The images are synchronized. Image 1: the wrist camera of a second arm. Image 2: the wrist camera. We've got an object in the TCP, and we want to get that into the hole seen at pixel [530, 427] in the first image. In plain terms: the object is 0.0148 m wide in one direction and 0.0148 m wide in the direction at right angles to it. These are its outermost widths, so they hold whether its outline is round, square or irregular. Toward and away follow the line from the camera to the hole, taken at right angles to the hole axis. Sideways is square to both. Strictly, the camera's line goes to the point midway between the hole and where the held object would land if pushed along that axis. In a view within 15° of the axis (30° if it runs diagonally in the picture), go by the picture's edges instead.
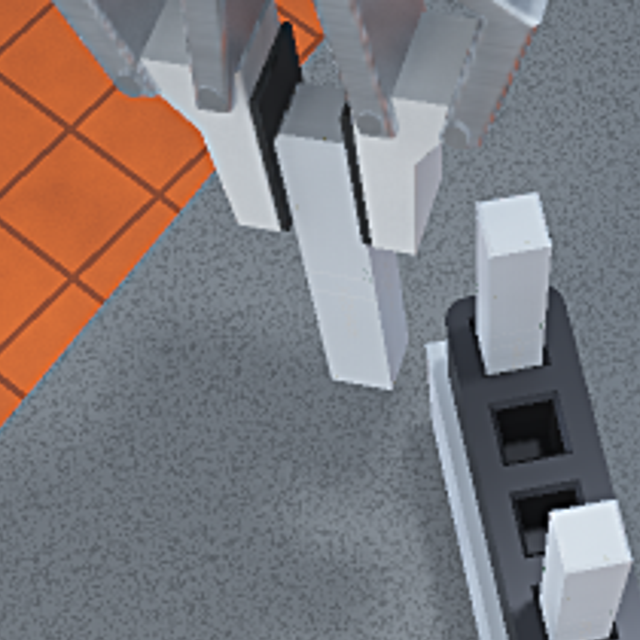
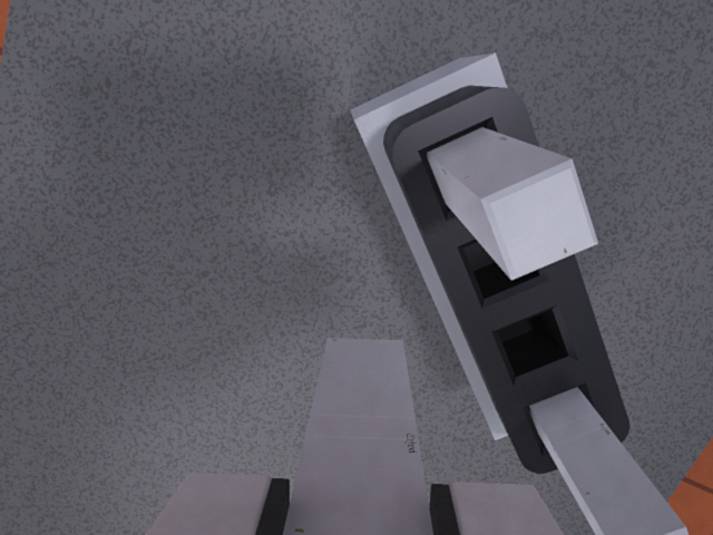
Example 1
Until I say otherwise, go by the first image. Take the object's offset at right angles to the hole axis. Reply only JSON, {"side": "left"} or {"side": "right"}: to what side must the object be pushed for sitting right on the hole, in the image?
{"side": "right"}
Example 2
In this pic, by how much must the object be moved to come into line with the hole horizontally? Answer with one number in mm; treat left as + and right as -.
-39.3 mm
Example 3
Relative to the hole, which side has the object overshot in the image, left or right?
Left
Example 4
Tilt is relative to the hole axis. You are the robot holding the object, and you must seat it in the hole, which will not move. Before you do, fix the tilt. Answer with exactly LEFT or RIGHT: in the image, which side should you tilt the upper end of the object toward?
RIGHT
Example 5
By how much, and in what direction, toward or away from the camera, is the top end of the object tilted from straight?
7° away from the camera
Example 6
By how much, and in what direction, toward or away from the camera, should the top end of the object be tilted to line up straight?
7° toward the camera
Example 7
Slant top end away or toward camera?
toward
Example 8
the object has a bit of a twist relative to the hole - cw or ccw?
cw
